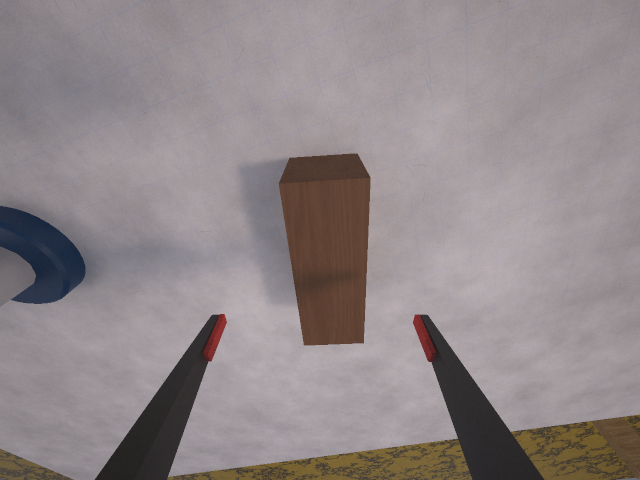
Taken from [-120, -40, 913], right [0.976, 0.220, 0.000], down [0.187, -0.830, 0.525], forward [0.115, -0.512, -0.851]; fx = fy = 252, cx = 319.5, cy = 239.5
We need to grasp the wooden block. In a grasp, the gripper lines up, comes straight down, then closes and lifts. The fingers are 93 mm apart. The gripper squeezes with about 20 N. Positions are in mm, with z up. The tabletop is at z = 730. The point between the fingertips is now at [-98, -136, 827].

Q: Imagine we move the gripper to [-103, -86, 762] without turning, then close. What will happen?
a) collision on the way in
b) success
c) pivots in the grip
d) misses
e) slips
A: b
